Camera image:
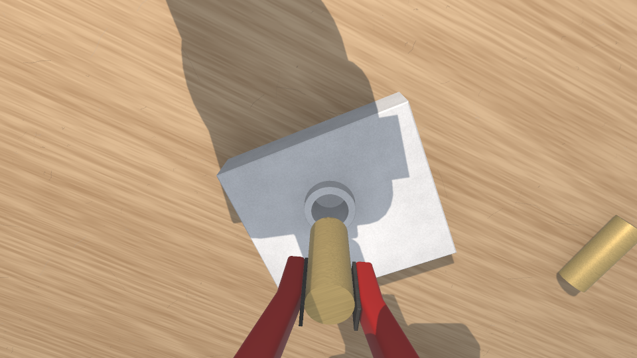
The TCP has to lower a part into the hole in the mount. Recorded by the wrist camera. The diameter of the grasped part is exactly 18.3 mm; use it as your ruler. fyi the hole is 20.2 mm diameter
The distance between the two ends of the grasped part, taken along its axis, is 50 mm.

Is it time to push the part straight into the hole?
Yes. It's lined up and straight, so push it straight in.
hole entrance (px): (329, 211)
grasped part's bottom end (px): (328, 233)
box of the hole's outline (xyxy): [311, 194, 348, 227]
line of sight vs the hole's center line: 27°
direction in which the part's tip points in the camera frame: [0.02, -0.38, 0.93]
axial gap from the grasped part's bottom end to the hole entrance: 22.8 mm
